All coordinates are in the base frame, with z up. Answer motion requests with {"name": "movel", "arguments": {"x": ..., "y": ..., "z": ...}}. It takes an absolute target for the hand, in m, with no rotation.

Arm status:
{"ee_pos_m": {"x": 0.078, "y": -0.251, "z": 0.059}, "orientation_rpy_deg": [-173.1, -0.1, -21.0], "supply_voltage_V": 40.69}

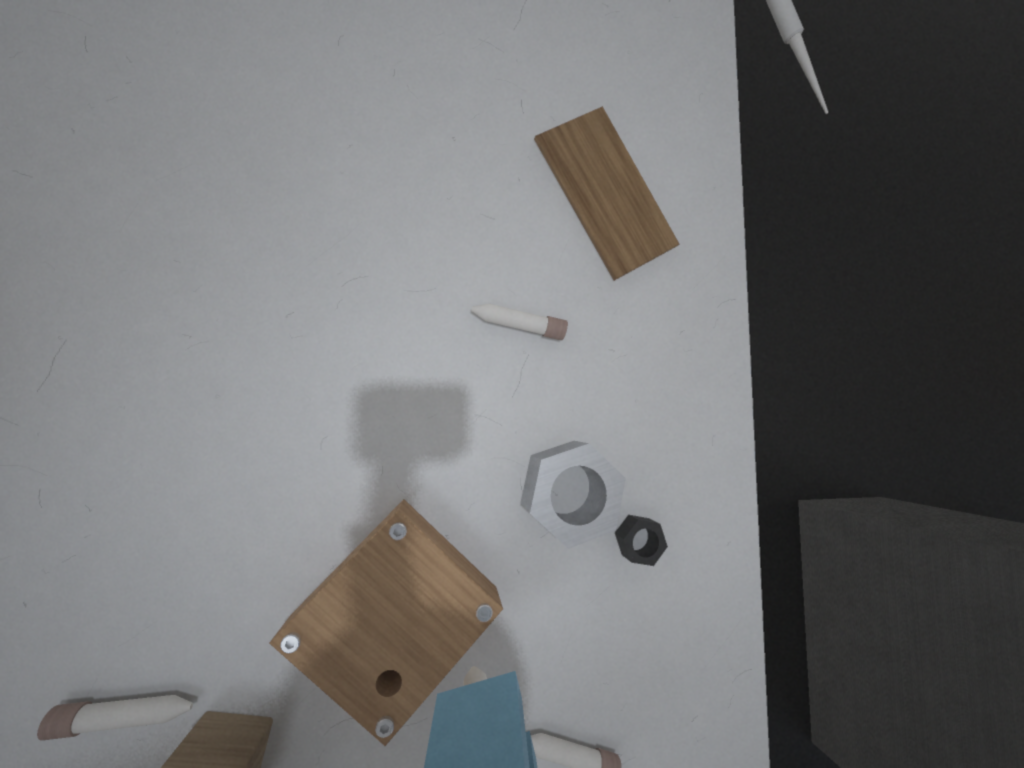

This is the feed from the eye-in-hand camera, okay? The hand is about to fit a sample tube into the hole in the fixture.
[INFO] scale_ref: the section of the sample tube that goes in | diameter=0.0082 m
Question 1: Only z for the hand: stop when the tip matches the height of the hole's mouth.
{"name": "movel", "arguments": {"x": 0.078, "y": -0.251, "z": 0.051}}
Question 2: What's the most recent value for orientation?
[-173.1, -0.1, -21.0]
